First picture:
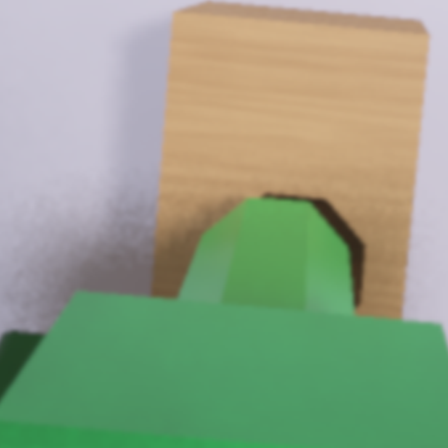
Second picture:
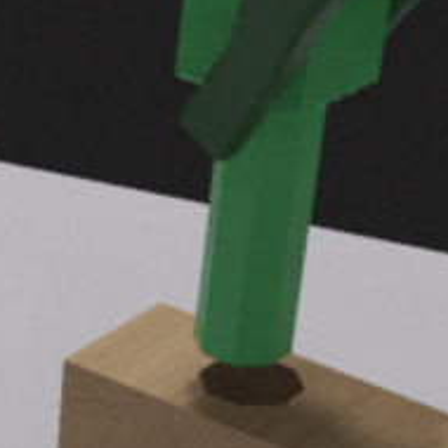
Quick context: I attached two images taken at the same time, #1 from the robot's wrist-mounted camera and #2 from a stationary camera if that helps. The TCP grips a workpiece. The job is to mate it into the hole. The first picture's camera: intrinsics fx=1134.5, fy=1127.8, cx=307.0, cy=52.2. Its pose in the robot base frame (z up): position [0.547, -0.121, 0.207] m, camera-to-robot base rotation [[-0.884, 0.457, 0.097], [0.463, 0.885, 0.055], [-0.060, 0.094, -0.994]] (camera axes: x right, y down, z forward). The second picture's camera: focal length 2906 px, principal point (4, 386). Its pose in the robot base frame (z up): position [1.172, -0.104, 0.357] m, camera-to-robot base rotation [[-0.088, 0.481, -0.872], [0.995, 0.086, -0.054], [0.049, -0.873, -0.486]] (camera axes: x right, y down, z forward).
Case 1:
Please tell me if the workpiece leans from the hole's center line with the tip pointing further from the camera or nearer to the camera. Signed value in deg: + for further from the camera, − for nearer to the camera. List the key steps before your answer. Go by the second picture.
If it were straight, the workpiece would be seen about 62° from end-on
It's seen about 65° from end-on
Its tail end leans 65 - 62 = 3° further from the camera, so its tip points nearer to the camera
So: -3
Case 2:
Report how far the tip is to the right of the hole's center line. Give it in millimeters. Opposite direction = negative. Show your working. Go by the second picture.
Tip at (241, 348), hole at (251, 380)
Gap along the axis ≈ 8.6 mm
Pushed straight in, it lands at (238, 380)
Its miss has a component of 13.0 px to the left
Scale that way ≈ 4.35 px/mm
Offset = 13.0 / 4.35 = 3.0 mm
So: -3.0
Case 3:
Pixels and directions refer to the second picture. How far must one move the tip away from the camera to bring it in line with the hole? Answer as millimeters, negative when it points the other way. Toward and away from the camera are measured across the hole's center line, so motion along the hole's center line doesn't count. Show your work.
The second picture: tip at (241, 348), hole at (251, 380)
The first picture: tip at (272, 268), hole at (289, 267)
Let g be the gap along the axis, d the offset away from the second picture's camera, and s the offset to the right in the second picture
s ≈ -3.0 mm
In the second picture it looks 7.2 mm out along the axis: 0.88 g + 0.48 d = 7.2
In the first picture it looks 0.7 mm out along the axis: 0.29 g - 0.62 d + 0.73 s = 0.7
Solving: g = 8.5 mm, d = -0.7 mm
So: 0.7
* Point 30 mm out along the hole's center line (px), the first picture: (272, 333)
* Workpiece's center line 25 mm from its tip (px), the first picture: (265, 324)
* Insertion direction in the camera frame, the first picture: [0.06, -0.09, 0.99]
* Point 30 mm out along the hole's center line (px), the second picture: (263, 264)
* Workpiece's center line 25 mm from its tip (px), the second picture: (254, 248)
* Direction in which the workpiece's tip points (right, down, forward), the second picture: [-0.08, 0.89, 0.45]
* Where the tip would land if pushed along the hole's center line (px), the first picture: (277, 252)
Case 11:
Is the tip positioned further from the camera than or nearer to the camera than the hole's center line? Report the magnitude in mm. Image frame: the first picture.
1.8 mm nearer
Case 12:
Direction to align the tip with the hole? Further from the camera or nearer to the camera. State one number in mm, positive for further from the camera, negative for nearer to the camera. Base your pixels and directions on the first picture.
1.8
